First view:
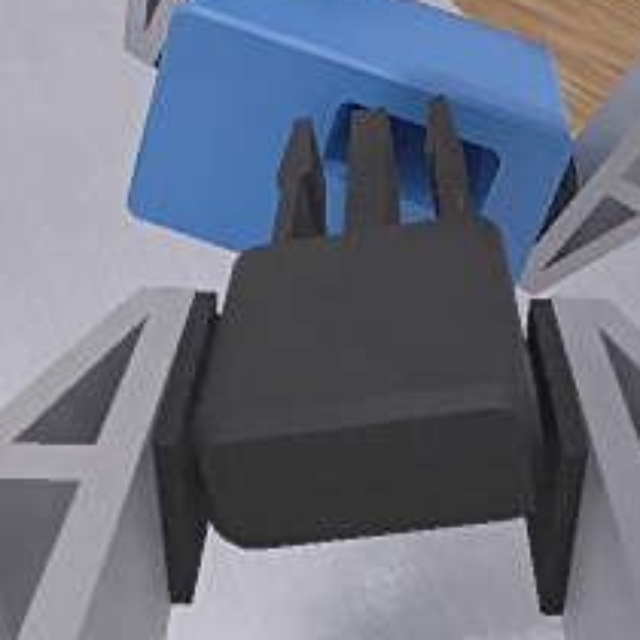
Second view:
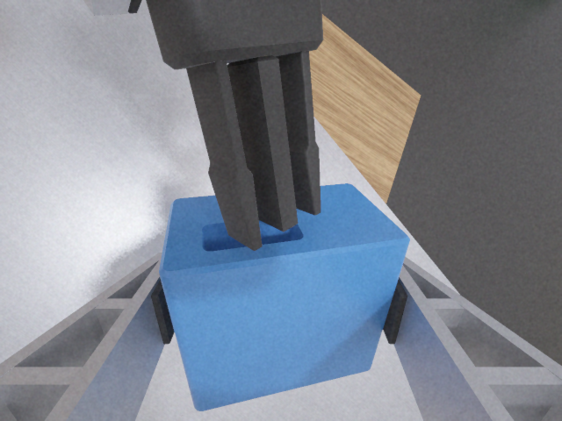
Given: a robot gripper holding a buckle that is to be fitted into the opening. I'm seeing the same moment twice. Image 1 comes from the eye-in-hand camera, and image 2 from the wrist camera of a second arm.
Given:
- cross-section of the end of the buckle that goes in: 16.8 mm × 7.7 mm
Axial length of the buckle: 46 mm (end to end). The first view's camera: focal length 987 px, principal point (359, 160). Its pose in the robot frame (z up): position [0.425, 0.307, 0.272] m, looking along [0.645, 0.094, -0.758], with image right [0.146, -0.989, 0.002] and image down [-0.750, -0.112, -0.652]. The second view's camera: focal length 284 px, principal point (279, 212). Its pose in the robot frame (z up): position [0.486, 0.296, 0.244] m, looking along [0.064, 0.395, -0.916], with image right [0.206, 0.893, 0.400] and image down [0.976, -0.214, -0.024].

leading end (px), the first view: (376, 141)
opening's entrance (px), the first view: (409, 162)
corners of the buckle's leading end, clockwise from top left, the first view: (294, 118), (445, 94), (456, 163), (310, 186)
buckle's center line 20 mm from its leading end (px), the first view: (373, 246)
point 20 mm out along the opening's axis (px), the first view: (390, 241)
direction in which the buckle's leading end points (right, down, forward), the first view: [0.02, -0.45, 0.89]
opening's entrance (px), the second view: (252, 231)
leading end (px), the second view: (276, 223)
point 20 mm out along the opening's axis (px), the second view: (247, 117)
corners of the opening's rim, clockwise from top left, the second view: (202, 224), (292, 214), (305, 239), (202, 252)
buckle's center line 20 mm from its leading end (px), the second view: (256, 101)
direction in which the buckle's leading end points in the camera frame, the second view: [0.13, 0.88, 0.46]
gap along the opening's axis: 2.5 mm
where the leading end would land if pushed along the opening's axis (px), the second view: (275, 234)
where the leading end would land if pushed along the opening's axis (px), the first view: (378, 133)
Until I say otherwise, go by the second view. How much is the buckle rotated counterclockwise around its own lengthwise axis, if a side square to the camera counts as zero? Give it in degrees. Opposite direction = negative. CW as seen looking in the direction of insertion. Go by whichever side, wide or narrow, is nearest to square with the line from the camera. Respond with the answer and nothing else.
36
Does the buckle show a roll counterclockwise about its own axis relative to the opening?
yes
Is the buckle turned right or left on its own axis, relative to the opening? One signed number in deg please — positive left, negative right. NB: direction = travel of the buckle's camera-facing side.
-28
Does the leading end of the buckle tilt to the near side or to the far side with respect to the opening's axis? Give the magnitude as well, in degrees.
near side, 4°
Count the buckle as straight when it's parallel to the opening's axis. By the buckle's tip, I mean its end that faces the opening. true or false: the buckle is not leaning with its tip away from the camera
true
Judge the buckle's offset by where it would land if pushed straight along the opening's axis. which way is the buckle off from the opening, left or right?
right
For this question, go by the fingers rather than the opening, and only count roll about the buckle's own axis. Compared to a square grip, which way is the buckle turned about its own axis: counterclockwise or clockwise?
counterclockwise
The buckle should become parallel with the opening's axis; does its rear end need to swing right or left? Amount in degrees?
right, 8°
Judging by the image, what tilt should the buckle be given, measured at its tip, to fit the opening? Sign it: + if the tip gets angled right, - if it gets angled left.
-8°
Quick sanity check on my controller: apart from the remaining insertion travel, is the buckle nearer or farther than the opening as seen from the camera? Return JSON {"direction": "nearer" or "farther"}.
{"direction": "nearer"}
